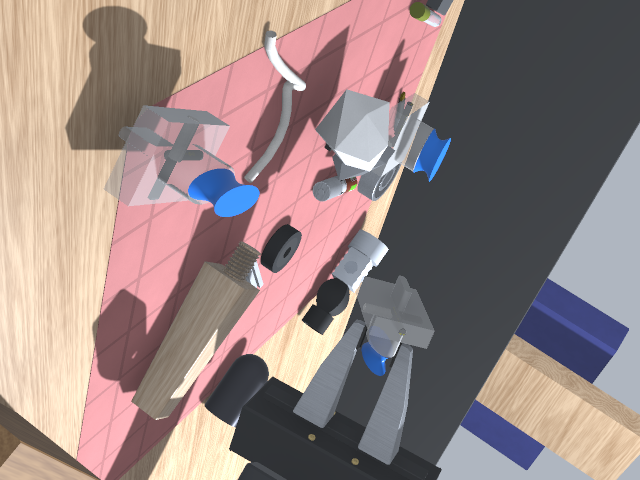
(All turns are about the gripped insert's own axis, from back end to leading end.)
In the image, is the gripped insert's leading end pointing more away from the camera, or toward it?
toward
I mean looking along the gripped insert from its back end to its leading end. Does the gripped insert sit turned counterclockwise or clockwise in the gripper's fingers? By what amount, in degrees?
clockwise, 31°
